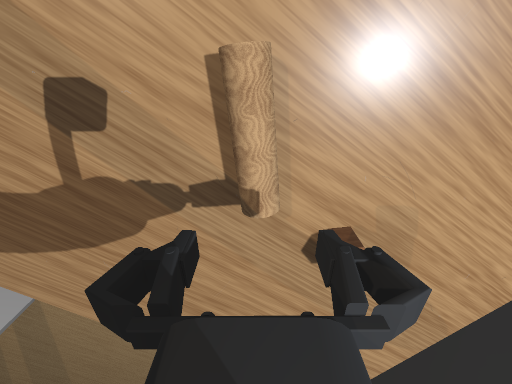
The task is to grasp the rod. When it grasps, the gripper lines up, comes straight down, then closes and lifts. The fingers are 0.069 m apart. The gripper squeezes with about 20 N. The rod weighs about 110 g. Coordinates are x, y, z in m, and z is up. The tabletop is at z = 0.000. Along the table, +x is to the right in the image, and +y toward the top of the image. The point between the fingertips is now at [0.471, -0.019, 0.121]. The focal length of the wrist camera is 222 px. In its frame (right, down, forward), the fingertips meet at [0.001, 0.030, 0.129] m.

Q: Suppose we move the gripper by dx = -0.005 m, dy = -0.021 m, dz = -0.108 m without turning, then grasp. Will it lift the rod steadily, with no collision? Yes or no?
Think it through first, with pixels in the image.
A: Open fingertips: [220, 192] and [285, 192]
Their height above the table: 0.013 m
Way in: clear.
The fingers overlap it by 0.027 m from their tips.
Width at the pads: 0.040 m
Once gripped, the pads press on it head-on.
Weight: about 110 g
Center of mass: [253, 139], 0.058 m horizontally from the middle of where it's gripped
The pads can hold that.
Answer: Yes

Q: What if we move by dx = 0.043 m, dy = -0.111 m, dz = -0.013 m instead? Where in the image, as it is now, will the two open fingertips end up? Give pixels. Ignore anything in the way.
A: [266, 335] and [347, 335]

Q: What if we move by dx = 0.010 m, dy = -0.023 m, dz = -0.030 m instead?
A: [224, 242] and [316, 241]

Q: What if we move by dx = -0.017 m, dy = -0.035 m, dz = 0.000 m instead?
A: [178, 285] and [283, 285]

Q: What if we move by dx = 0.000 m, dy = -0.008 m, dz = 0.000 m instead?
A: [199, 254] and [314, 254]
